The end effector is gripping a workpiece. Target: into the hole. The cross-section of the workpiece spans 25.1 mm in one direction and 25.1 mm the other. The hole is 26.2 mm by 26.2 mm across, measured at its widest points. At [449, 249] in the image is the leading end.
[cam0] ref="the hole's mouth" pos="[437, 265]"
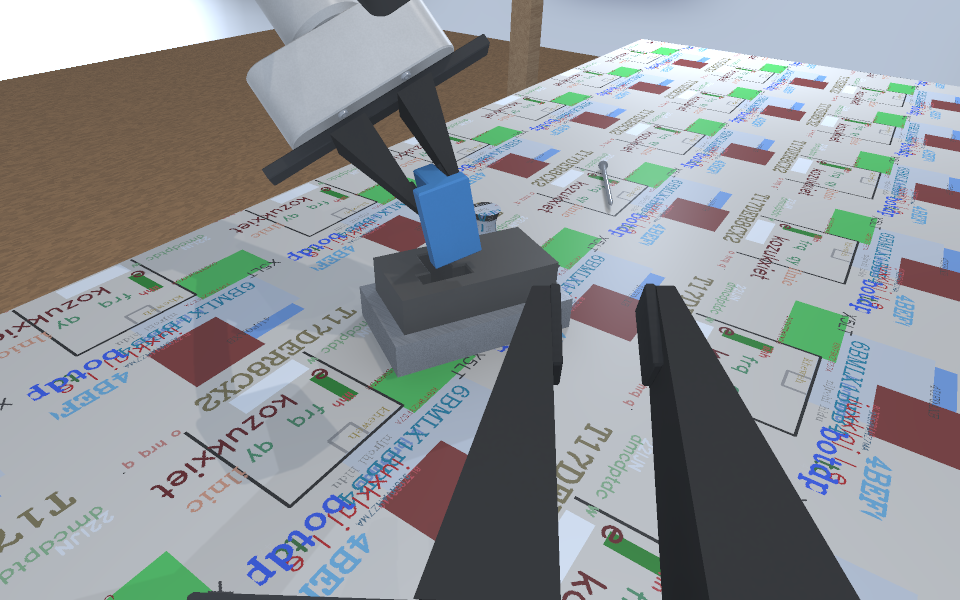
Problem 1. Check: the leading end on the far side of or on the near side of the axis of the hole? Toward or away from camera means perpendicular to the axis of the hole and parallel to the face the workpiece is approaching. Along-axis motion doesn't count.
far side
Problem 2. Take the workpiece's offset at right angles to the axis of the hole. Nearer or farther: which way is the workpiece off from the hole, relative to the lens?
Farther
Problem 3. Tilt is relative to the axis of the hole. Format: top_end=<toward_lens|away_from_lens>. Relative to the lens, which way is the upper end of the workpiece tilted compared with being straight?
top_end=toward_lens
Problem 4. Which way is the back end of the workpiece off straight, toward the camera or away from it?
Toward the camera, by 4°.
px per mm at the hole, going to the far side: 1.0
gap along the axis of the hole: 6.7 mm
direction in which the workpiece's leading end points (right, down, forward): [0.15, 0.77, 0.63]
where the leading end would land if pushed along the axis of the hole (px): [449, 260]
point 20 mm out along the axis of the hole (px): [437, 230]
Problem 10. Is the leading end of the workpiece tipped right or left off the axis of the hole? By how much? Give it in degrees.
10° right
